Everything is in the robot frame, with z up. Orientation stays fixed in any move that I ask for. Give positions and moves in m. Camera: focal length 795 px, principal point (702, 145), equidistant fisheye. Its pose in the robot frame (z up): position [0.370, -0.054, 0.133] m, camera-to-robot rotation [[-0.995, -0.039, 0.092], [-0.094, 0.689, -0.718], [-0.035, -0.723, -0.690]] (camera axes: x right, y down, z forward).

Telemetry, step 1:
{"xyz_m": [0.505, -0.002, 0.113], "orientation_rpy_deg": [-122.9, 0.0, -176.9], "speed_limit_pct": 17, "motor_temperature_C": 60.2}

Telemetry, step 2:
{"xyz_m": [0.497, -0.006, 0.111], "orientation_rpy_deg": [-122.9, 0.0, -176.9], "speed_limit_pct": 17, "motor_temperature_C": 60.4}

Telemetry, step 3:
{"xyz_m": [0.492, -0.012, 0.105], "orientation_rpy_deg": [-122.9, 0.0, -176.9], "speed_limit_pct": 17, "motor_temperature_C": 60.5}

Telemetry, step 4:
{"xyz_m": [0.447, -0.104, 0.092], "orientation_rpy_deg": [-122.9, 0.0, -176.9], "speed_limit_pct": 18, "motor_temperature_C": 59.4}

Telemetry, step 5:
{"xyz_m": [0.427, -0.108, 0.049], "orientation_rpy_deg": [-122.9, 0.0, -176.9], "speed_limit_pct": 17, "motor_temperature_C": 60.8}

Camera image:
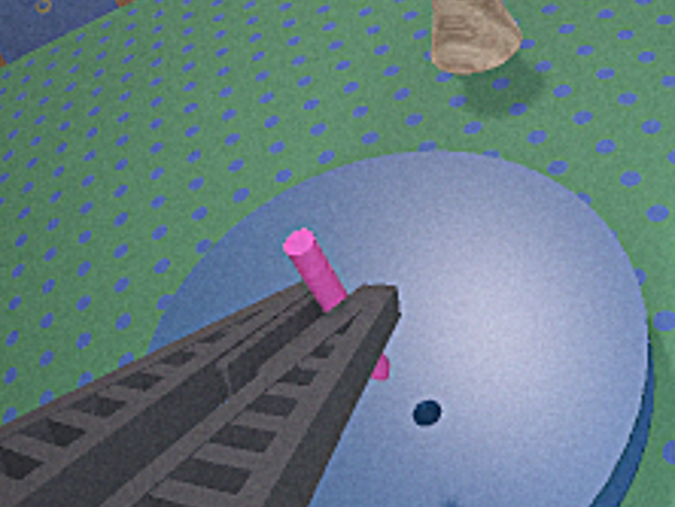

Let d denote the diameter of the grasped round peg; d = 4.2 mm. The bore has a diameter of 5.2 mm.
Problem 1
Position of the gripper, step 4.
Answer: [0.447, -0.104, 0.092]
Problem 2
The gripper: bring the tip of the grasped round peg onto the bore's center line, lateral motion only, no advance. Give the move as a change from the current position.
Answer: [0.000, -0.004, 0.000]
